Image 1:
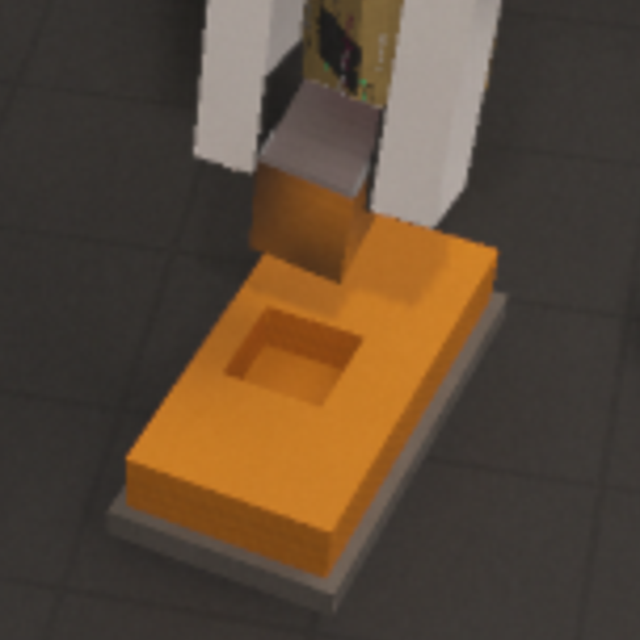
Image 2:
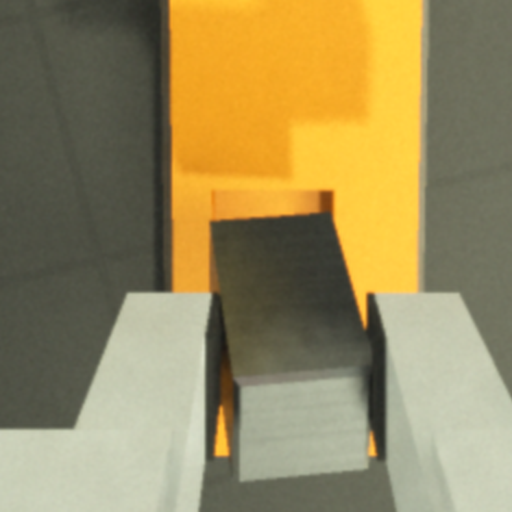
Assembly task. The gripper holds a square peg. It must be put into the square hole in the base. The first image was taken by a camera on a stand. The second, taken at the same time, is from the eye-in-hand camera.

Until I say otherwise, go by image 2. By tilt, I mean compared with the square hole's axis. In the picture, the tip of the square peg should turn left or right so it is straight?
right
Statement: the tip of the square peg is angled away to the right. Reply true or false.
false
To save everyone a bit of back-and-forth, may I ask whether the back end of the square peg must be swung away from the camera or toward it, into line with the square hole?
Toward
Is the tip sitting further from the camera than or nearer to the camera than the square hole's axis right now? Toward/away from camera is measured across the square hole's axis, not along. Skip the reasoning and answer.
Nearer
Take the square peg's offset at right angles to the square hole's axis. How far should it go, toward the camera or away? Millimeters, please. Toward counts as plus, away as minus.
-7.8 mm
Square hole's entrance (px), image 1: x=293, y=355
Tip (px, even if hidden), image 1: x=315, y=228
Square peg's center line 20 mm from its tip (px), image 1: x=323, y=169
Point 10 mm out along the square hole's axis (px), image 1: x=296, y=315
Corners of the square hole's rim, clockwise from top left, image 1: x=267, y=305, x=365, y=337, x=321, y=407, x=221, y=373
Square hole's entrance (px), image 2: x=273, y=248
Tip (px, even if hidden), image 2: x=268, y=260
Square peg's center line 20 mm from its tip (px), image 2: x=290, y=363
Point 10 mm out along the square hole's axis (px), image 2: x=273, y=273
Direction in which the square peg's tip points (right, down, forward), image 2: [-0.14, -0.43, 0.89]
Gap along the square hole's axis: 24.0 mm
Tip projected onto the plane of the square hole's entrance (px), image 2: x=269, y=201
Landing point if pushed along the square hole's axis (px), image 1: x=308, y=327
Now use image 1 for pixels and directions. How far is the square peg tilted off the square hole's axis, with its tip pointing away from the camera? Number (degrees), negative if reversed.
19
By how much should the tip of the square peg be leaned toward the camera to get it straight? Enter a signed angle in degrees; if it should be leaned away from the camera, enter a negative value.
19°
